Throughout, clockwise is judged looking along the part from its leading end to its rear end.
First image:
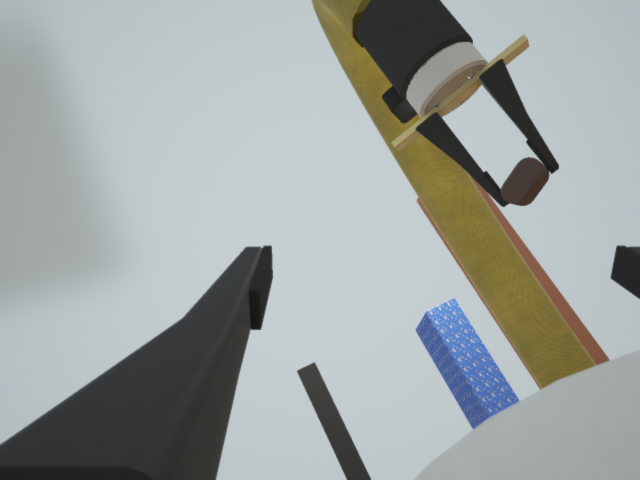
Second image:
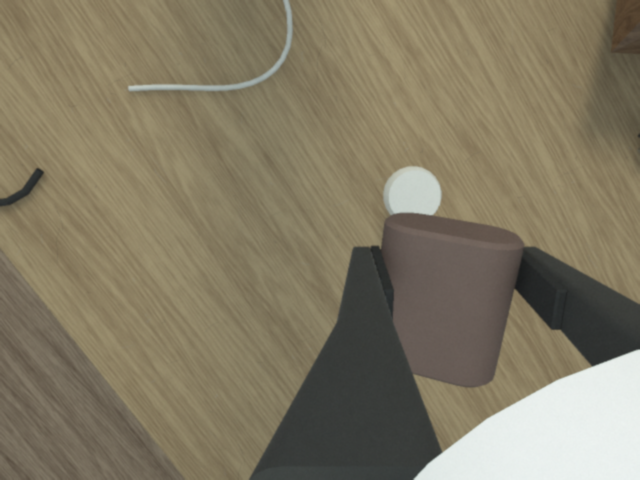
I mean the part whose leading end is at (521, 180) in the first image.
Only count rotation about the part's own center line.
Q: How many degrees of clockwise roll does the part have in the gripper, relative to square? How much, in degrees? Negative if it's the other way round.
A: -20

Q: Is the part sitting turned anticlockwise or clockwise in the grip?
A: Anticlockwise
